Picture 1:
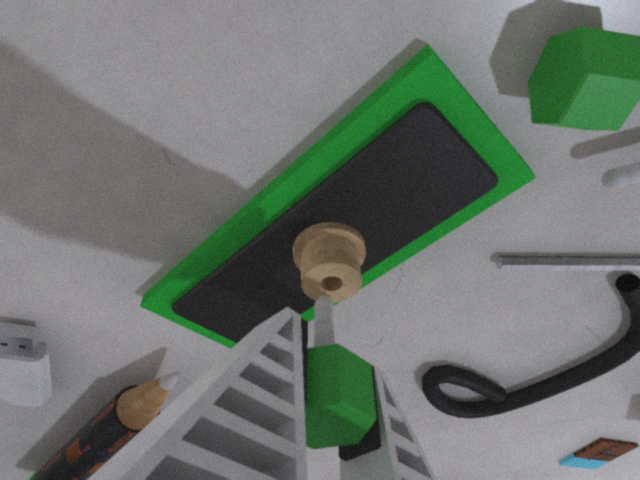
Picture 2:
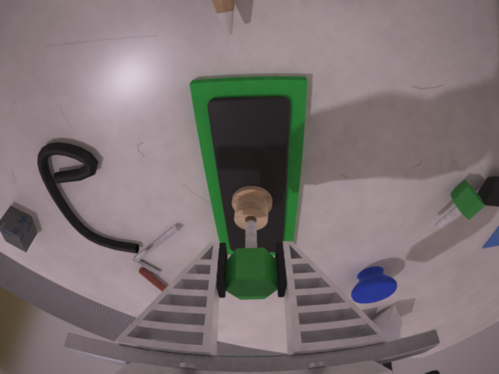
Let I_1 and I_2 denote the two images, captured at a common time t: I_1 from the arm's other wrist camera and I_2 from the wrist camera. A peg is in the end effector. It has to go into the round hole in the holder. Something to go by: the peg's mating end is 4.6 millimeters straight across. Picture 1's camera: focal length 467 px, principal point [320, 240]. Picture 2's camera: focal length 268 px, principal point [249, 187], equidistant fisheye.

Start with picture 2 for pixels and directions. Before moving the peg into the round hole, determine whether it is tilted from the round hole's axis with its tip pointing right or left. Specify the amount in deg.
left, 3°
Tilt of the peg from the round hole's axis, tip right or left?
left
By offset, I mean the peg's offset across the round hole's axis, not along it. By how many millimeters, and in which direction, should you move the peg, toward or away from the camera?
2.6 mm away from the camera
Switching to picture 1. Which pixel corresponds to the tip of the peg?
[323, 298]
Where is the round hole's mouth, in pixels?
[331, 283]
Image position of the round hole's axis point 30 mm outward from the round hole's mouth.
[340, 398]
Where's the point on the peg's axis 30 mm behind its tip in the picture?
[325, 415]
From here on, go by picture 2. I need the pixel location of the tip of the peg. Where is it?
[250, 221]
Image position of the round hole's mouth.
[250, 219]
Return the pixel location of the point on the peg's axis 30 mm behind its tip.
[251, 283]
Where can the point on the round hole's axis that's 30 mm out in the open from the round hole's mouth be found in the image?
[246, 279]
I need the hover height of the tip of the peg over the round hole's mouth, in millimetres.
3.2 mm
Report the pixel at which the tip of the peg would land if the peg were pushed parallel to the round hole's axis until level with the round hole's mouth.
[251, 215]
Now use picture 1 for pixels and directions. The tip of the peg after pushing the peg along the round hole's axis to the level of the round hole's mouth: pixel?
[323, 288]
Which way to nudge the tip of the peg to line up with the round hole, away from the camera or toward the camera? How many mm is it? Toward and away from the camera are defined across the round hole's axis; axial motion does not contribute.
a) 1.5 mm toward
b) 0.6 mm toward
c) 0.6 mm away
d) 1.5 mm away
a
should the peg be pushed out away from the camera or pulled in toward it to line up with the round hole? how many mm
pulled in toward the camera, 1.5 mm
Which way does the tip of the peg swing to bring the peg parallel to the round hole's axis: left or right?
left
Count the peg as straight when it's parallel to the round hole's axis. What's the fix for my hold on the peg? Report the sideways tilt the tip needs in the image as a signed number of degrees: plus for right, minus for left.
-2°
